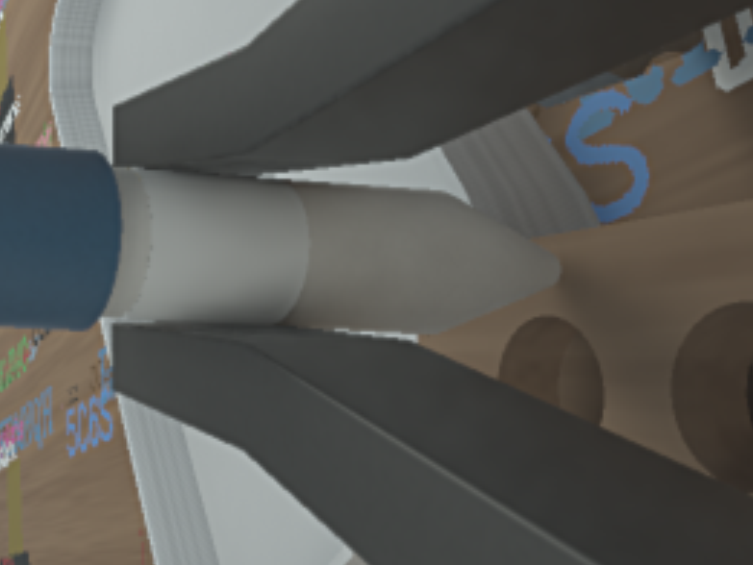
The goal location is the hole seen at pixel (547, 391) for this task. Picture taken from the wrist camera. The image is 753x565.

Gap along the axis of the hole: 1 mm
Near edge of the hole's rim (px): (604, 397)
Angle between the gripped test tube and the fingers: 94°

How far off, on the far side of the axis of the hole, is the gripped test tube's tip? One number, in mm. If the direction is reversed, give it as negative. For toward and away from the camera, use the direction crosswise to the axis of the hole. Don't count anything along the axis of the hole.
-2

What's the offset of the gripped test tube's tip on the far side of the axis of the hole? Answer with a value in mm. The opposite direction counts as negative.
-2
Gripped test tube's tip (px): (546, 270)
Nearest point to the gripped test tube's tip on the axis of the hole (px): (535, 390)
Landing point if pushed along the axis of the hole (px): (558, 270)

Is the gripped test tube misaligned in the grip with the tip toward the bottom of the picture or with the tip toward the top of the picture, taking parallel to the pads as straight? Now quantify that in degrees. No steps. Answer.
Down, 3°

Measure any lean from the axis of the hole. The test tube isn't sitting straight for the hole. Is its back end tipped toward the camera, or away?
Toward

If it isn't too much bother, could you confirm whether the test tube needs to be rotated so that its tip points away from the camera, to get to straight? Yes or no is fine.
No
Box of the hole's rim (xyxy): [497, 315, 604, 467]
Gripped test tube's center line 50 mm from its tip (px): (88, 240)
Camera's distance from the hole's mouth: 13.9 cm

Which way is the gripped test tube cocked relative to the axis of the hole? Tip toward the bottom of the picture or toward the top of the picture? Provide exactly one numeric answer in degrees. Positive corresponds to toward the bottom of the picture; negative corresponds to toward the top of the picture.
1

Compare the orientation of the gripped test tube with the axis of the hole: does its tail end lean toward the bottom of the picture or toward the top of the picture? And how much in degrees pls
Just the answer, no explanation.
Up, 1°
